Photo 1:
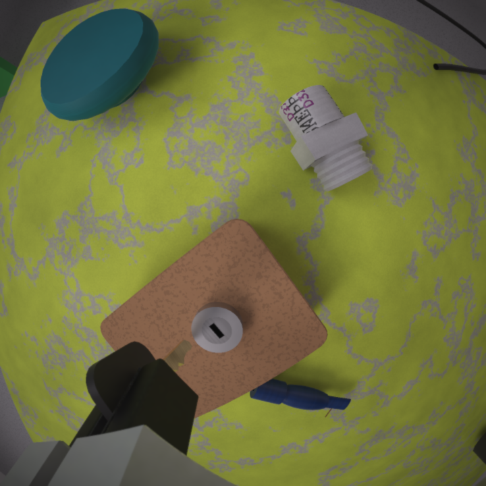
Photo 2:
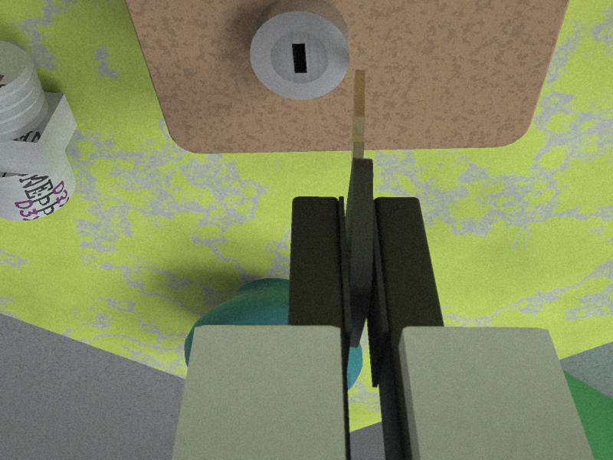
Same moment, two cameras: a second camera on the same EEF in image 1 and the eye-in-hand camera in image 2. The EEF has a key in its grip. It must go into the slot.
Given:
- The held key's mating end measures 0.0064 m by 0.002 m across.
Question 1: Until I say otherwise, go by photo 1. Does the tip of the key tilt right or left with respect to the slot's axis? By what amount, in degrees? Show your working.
Tip at (188, 344)
20 mm back along its center line: (172, 363)
If it were straight, that would be at (177, 372)
The difference has a component of 7.0 px left
At about 3.0 px/mm, that's 7.0 / 3.0 = 2.3 mm
Its back end leans asin(2.3 / 20) = 7° that way, so its tip points right
Final answer: 7° right
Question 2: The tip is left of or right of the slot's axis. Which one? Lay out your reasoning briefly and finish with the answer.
Tip at (188, 344), slot at (216, 330)
Gap along the axis ≈ 2.6 mm
Pushed straight in, it lands at (190, 341)
Its miss has a component of 21.7 px left
Scale that way ≈ 2.44 px/mm
Offset = 21.7 / 2.44 = 8.9 mm
Final answer: left
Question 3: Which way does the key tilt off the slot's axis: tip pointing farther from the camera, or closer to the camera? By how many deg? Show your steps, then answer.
Tip at (188, 344)
20 mm back along its center line: (172, 363)
If it were straight, that would be at (177, 372)
The difference has a component of 5.5 px closer to the camera
At about 2.25 px/mm, that's 5.5 / 2.25 = 2.4 mm
Its back end leans asin(2.4 / 20) = 7° that way, so its tip points farther from the camera
Final answer: 7° farther
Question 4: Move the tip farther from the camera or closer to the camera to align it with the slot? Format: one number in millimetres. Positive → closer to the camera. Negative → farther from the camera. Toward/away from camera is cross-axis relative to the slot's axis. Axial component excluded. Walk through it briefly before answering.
Photo 1: tip at (188, 344), slot at (216, 330)
Photo 2: tip at (359, 73), slot at (299, 58)
Let g be the gap along the axis, d the offset away from photo 1's camera, and s the offset to the right in photo 1
s ≈ -8.9 mm
In photo 1 it looks 8.6 mm out along the axis: 0.44 g + 0.89 d + 0.09 s = 8.6
In photo 2 it looks 1.6 mm out along the axis: 0.54 g - 0.57 d - 0.62 s = 1.6
Solving: g = 2.6 mm, d = 9.3 mm
Final answer: 9.3
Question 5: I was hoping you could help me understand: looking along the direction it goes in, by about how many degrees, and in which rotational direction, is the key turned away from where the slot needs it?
5° clockwise
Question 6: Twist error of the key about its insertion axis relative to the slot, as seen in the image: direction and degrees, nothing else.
clockwise 5°
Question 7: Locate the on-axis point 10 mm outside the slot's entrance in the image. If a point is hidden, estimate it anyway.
(214, 342)
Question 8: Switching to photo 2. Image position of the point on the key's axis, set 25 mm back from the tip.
(357, 169)
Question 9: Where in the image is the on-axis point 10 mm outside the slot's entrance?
(297, 86)
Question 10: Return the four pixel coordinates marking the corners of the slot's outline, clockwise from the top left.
(291, 43), (304, 43), (307, 72), (294, 73)
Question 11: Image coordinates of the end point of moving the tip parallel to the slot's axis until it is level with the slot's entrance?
(359, 66)
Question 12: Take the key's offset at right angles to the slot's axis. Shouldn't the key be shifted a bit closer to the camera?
Yes
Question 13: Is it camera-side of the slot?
No.
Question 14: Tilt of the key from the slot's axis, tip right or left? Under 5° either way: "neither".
neither
